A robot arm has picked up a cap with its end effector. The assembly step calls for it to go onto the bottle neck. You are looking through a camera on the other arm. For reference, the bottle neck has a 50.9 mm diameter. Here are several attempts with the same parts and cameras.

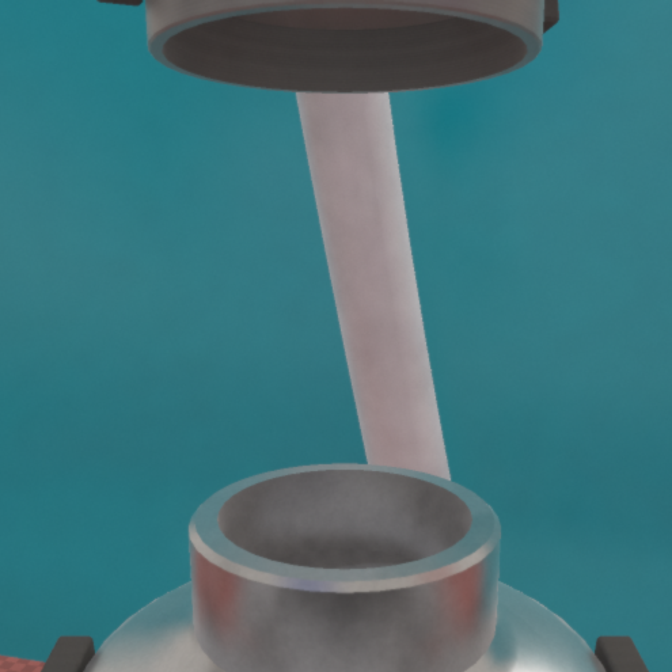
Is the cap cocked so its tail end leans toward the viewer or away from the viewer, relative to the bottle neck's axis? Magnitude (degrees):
0 degrees
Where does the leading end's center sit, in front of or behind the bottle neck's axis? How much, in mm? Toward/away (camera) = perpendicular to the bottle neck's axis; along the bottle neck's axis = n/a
0 mm

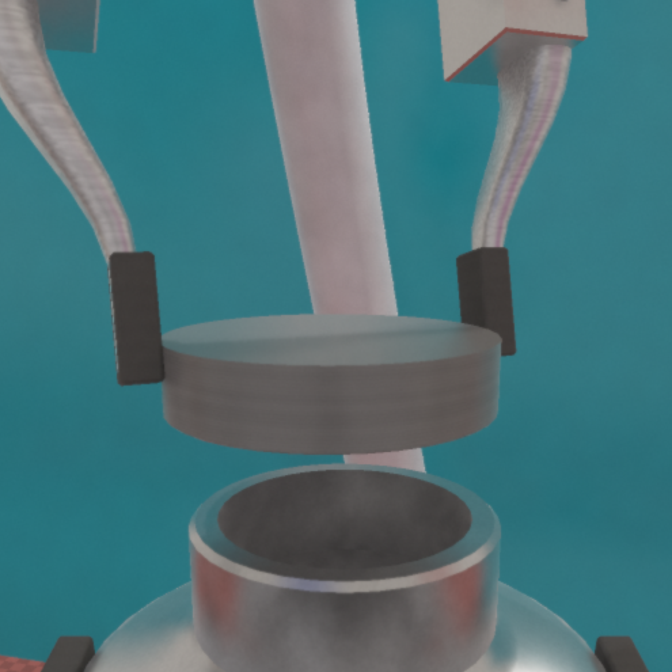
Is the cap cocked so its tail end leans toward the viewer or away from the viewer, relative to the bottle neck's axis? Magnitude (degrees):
0 degrees
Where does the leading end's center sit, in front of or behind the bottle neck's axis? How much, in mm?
Behind, 6 mm

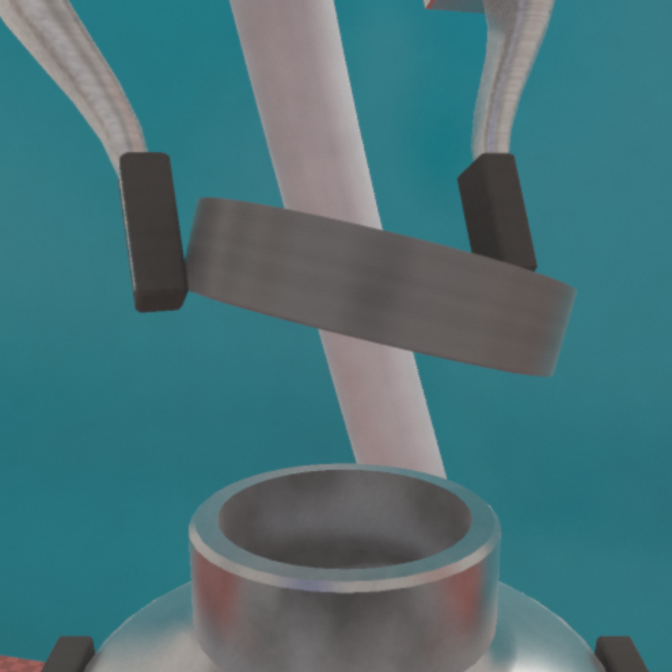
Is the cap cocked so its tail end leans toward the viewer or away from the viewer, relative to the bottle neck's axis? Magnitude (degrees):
Away, 5 degrees
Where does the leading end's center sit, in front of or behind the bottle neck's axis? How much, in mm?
In front, 6 mm

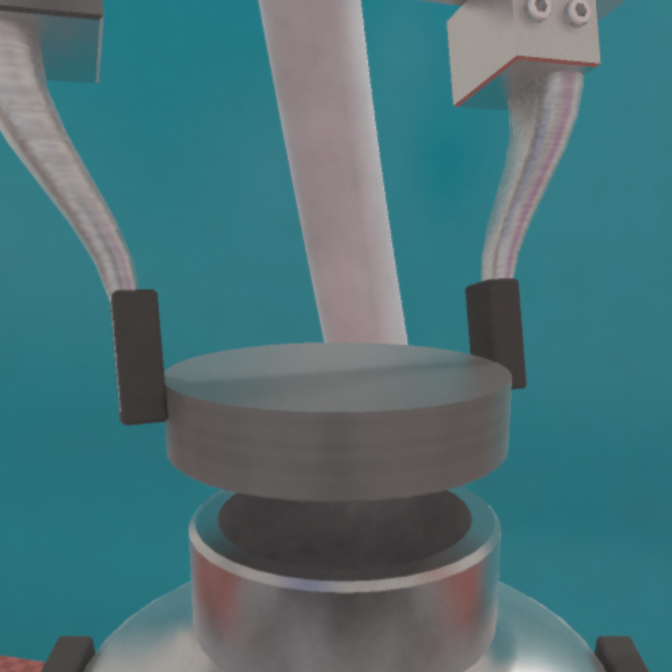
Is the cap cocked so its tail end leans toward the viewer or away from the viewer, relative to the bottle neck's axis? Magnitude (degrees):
0 degrees
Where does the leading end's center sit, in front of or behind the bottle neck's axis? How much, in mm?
Behind, 2 mm

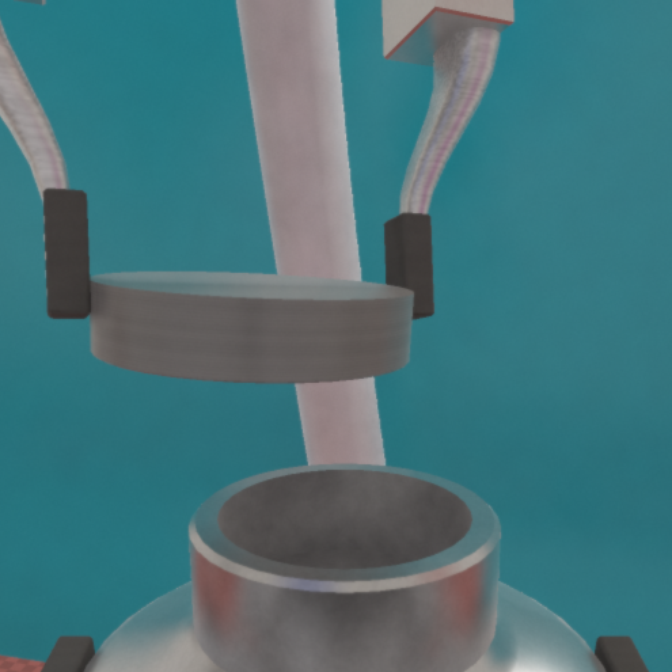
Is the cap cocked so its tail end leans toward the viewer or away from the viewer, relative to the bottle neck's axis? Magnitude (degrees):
0 degrees
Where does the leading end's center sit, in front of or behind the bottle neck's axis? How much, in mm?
Behind, 16 mm

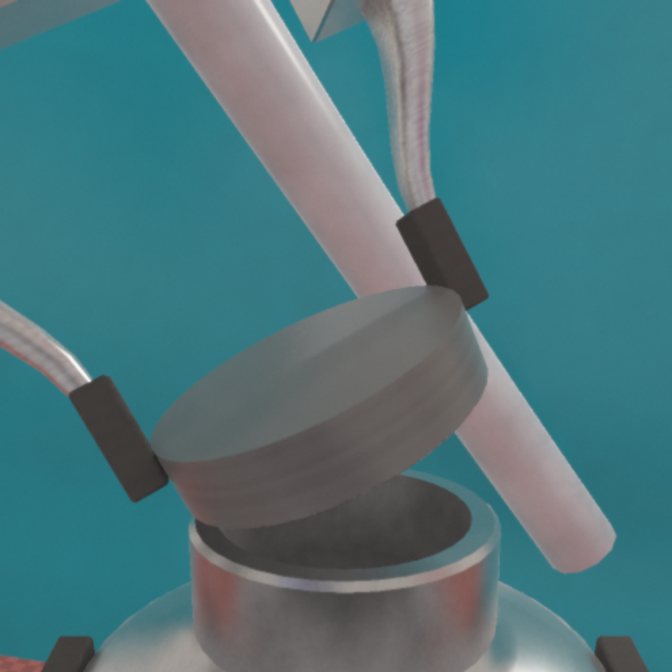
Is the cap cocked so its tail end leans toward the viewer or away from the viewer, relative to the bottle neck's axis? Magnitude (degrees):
Toward, 9 degrees
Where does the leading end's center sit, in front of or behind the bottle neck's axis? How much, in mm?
Behind, 6 mm

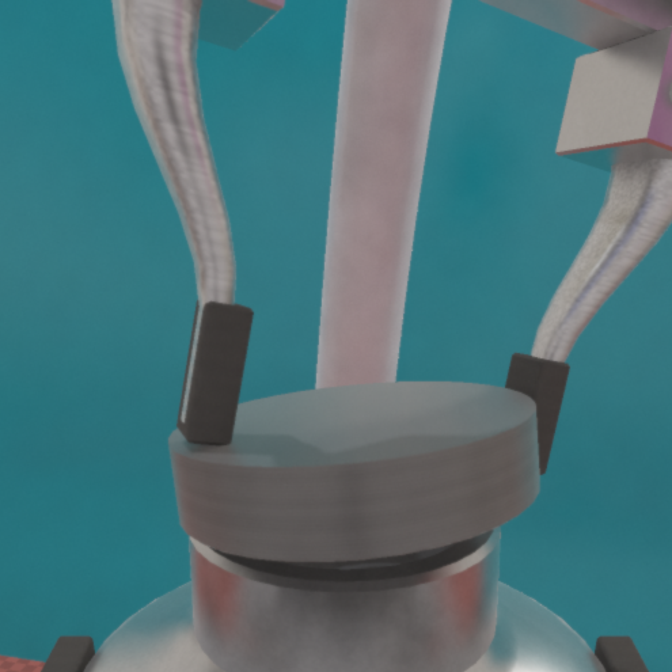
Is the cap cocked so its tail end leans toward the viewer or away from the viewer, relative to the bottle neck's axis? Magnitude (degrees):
Away, 3 degrees
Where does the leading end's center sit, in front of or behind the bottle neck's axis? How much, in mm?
In front, 6 mm

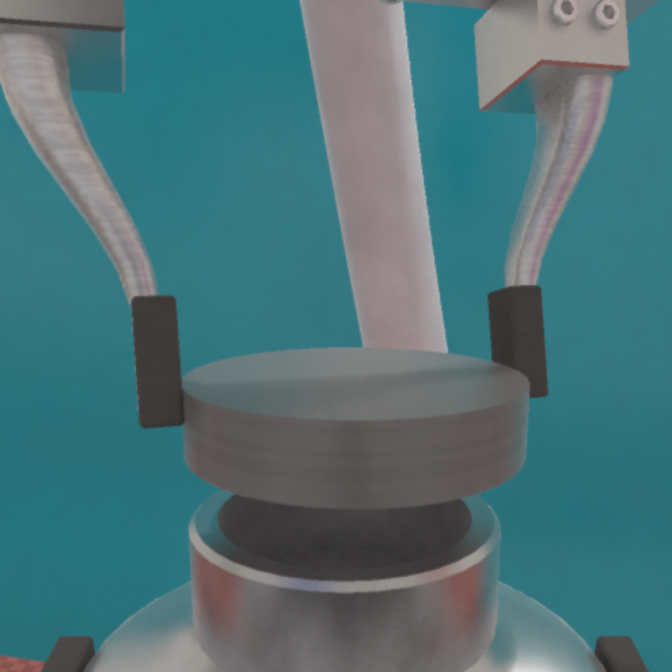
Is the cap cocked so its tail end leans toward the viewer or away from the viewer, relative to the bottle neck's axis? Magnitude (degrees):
0 degrees
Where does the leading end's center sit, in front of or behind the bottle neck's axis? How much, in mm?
Behind, 2 mm
